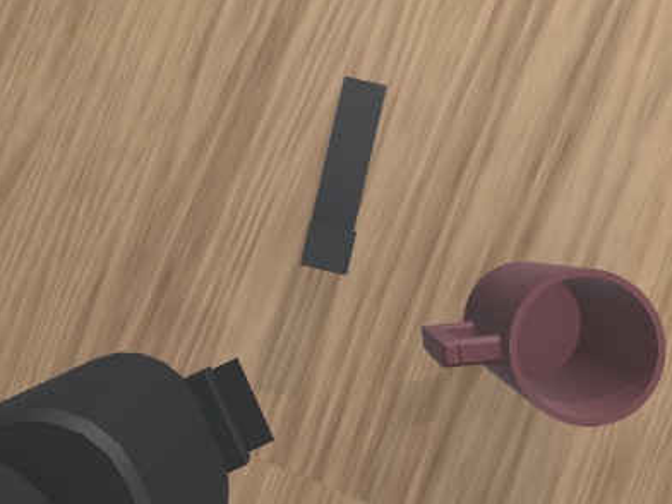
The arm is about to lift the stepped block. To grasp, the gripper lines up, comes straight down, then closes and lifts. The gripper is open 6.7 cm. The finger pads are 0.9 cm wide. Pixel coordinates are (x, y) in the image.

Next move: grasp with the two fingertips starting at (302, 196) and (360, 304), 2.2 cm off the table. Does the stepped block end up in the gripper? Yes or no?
Yes
